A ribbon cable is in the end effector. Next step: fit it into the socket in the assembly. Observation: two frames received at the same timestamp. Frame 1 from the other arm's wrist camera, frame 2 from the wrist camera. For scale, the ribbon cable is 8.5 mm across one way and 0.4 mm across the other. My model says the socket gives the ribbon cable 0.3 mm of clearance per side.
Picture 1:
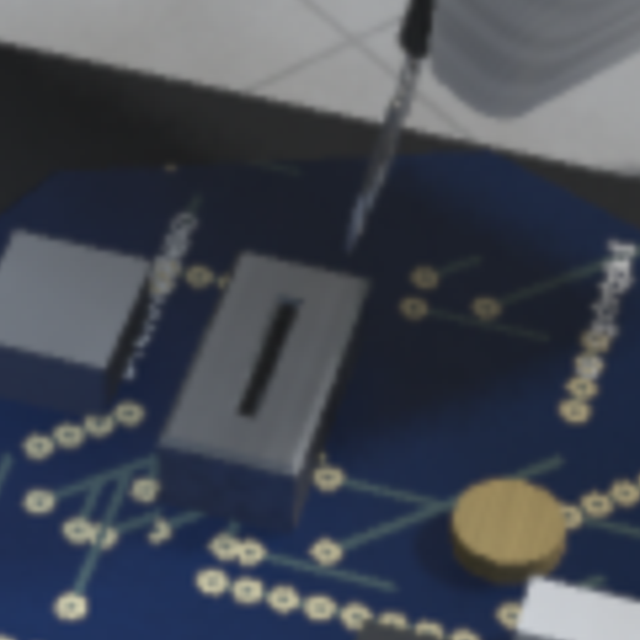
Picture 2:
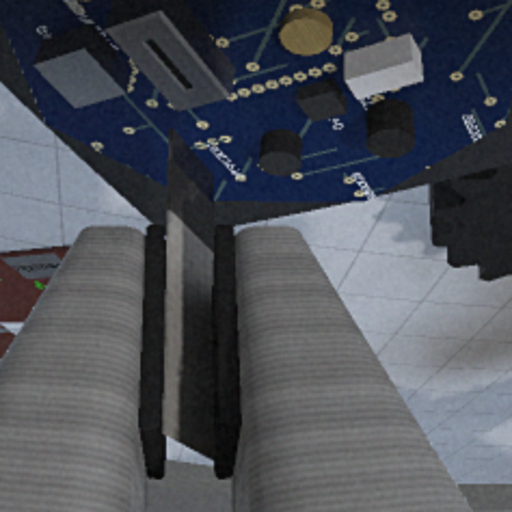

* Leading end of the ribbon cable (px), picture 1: [370, 198]
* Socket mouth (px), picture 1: [266, 355]
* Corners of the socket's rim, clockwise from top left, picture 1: [280, 298], [297, 302], [253, 414], [235, 410]
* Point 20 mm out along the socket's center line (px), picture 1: [284, 76]
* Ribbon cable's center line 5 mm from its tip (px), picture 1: [392, 129]
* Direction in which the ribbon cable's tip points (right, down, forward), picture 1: [-0.18, 0.67, 0.72]
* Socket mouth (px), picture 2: [169, 67]
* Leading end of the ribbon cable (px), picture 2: [191, 152]
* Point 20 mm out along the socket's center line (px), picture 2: [139, 215]
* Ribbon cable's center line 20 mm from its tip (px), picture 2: [191, 326]
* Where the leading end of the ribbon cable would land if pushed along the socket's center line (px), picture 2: [207, 57]
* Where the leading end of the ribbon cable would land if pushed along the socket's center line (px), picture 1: [354, 378]

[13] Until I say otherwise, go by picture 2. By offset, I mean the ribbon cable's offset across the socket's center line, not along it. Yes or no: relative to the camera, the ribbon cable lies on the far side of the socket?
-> No

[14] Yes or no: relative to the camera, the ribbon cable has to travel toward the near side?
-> No

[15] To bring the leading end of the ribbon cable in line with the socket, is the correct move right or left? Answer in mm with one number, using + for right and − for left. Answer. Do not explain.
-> -4.0

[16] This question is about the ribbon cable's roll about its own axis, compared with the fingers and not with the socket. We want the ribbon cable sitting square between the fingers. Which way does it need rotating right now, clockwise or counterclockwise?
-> It needs rotating clockwise, by 29.2°.

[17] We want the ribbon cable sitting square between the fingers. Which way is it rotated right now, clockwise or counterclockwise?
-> Right now it's rotated counterclockwise, by 29.2°.

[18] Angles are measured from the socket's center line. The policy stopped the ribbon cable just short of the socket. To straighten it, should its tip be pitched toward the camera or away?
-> Its tip should be pitched toward the camera.

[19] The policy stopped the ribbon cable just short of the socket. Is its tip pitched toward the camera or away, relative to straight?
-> Its tip is pitched away from the camera.

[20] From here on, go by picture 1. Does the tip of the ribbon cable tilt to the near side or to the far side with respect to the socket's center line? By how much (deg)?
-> 1.7° to the far side

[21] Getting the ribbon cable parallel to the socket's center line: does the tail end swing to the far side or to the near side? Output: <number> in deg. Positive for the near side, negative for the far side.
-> -1.7
